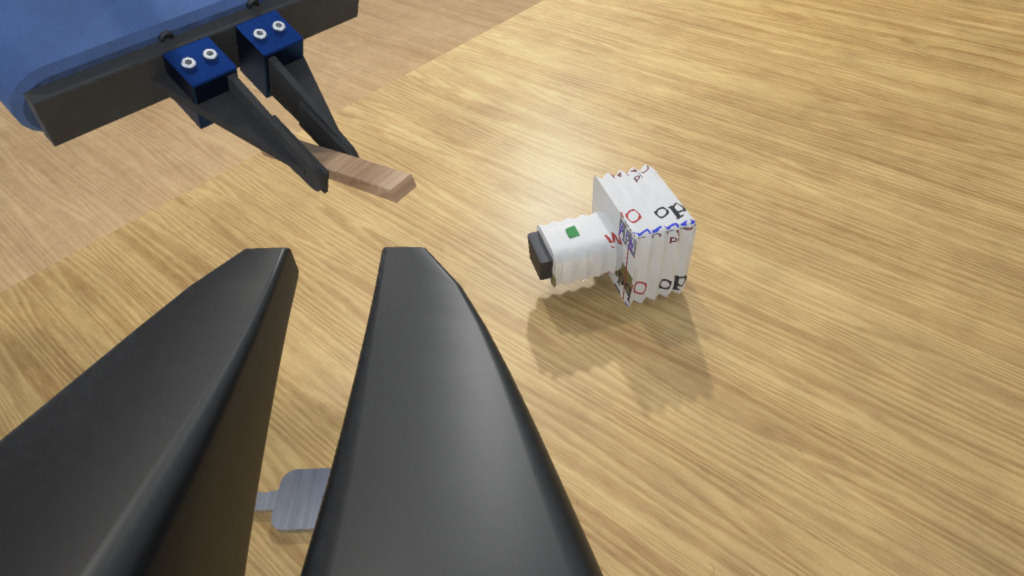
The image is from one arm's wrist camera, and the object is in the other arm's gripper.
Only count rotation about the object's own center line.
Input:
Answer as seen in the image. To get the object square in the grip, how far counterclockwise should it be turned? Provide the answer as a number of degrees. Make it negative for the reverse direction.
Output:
-7

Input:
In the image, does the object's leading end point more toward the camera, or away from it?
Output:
Toward

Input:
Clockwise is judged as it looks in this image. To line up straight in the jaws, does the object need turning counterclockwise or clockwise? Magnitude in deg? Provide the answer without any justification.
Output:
7 degrees clockwise

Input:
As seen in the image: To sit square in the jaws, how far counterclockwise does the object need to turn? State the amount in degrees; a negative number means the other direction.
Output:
-7
